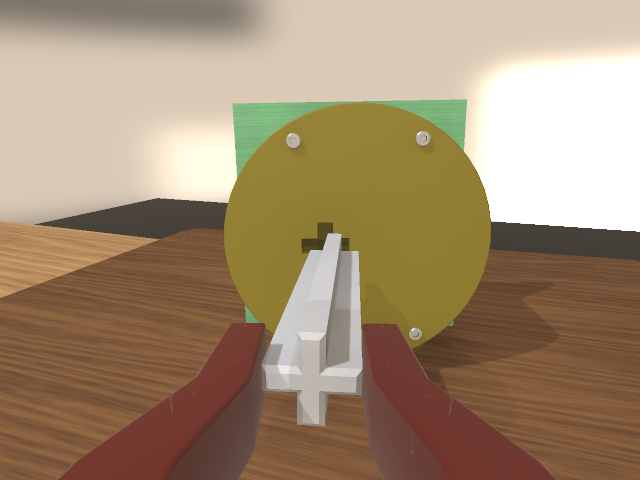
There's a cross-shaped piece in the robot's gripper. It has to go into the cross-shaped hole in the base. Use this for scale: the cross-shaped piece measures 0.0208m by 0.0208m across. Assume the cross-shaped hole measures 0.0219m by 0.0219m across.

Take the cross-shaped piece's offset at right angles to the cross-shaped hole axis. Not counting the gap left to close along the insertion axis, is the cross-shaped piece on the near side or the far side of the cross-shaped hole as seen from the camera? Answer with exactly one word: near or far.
far
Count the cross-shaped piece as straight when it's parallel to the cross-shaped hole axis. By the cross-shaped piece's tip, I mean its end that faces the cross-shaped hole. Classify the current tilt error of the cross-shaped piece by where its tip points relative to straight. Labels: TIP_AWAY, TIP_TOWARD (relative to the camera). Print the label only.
TIP_AWAY
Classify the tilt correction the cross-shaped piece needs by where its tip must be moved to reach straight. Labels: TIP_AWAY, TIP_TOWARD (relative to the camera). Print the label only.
TIP_TOWARD
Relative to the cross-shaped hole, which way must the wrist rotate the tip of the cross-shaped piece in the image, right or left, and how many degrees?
Left, 4.0 degrees
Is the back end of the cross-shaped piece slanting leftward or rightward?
It slants leftward.
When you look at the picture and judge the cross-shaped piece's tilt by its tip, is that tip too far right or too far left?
The tip is too far right.
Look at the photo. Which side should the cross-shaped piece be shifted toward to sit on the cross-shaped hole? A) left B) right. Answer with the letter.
A
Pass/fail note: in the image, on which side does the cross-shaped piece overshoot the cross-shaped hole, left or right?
Right
